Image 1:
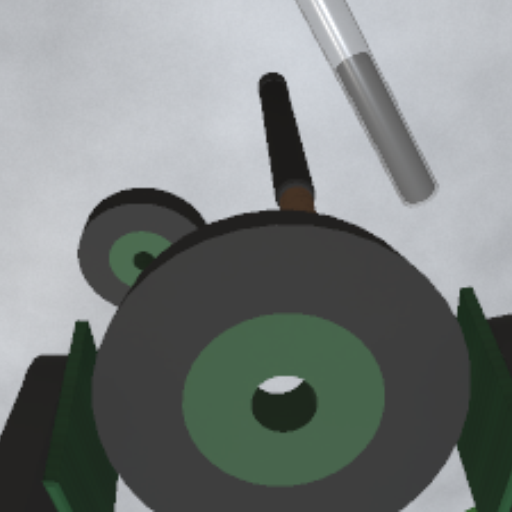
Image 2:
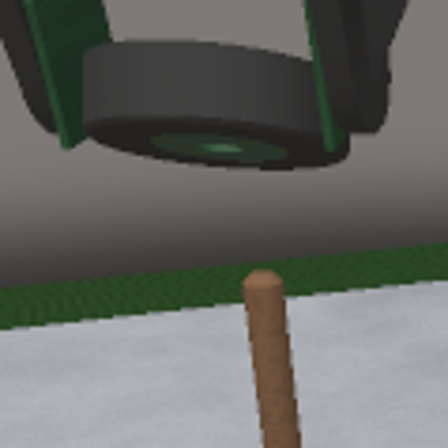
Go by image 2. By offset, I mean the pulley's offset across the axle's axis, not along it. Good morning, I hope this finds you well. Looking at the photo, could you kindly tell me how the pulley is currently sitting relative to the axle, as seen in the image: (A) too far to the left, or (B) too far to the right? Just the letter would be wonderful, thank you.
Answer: A
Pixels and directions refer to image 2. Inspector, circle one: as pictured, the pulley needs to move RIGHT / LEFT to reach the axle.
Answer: Right
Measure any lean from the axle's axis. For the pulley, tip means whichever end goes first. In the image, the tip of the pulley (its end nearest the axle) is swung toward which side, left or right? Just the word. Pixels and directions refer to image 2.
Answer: left
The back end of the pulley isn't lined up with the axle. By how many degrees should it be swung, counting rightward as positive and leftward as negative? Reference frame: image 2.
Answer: -8°
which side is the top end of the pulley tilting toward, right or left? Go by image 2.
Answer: right
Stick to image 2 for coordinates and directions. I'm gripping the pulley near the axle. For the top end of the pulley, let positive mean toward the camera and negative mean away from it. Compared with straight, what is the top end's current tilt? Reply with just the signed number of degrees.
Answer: -18
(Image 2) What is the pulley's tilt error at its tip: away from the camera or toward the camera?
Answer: The tip is off by 18° toward the camera.
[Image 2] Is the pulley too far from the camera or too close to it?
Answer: Too far from the camera, by 9.2 mm.
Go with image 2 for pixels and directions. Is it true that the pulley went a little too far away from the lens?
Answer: Yes
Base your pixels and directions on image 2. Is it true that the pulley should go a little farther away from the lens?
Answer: No
